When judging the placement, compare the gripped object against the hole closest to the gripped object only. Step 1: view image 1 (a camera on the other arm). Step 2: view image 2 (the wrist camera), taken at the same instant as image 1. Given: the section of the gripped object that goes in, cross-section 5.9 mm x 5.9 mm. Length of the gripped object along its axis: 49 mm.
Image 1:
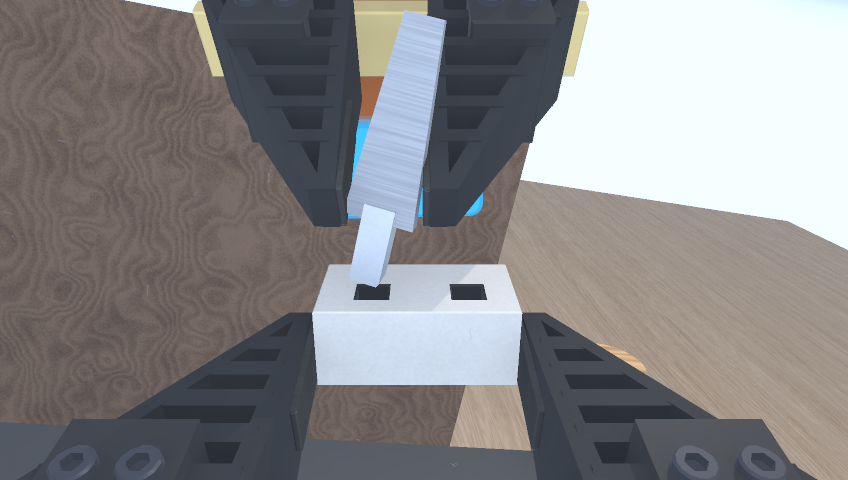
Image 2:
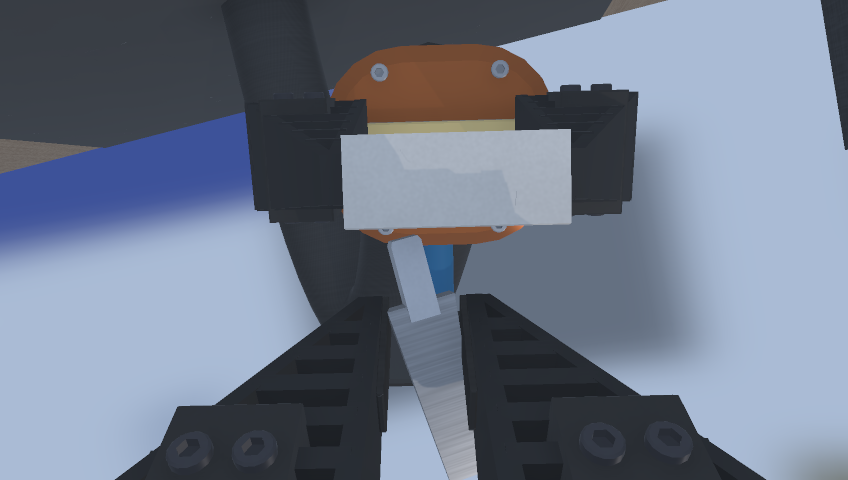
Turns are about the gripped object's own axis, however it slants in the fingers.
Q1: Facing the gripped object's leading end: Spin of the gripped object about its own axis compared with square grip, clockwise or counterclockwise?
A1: counterclockwise
